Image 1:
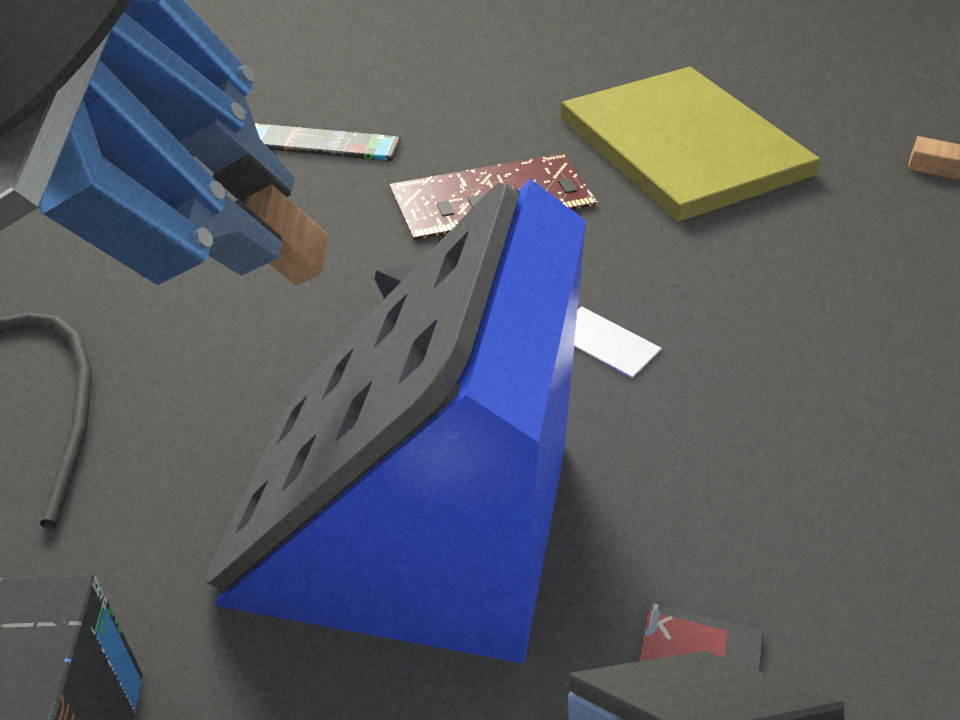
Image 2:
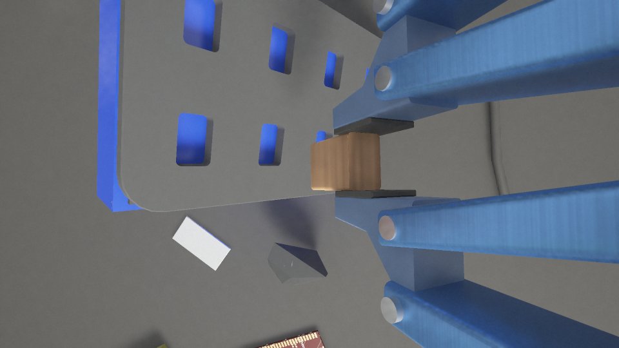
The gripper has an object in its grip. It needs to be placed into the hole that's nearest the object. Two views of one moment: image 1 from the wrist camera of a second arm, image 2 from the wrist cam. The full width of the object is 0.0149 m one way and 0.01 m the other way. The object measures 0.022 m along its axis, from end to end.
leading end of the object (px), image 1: (311, 259)
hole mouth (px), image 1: (390, 320)
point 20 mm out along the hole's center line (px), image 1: (330, 280)
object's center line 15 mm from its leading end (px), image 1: (273, 226)
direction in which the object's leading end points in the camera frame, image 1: [0.55, 0.51, 0.66]
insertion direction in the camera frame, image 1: [0.79, 0.54, 0.29]
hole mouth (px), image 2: (271, 145)
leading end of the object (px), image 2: (324, 166)
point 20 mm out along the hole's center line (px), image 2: (309, 153)
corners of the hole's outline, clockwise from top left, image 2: (262, 123), (285, 126), (280, 166), (258, 166)
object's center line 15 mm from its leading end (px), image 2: (350, 163)
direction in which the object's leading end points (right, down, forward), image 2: [-0.43, 0.03, 0.90]
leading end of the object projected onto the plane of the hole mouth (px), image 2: (272, 154)
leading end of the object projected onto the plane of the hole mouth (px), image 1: (392, 314)

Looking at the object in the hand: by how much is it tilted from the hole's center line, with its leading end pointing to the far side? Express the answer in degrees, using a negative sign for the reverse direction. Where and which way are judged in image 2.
23

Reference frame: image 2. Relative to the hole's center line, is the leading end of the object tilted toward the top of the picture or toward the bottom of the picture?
down

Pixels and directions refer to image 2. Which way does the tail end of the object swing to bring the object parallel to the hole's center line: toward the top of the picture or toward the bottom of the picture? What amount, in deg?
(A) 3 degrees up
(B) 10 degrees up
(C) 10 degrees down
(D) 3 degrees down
C

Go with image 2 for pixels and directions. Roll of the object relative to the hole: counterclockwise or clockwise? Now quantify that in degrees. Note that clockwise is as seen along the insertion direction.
counterclockwise, 1 degree

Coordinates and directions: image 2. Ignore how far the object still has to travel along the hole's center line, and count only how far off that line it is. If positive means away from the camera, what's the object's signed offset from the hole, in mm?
+1.0 mm

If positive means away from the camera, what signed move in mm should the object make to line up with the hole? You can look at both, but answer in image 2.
-1.0 mm

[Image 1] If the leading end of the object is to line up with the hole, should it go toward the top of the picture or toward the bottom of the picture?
down
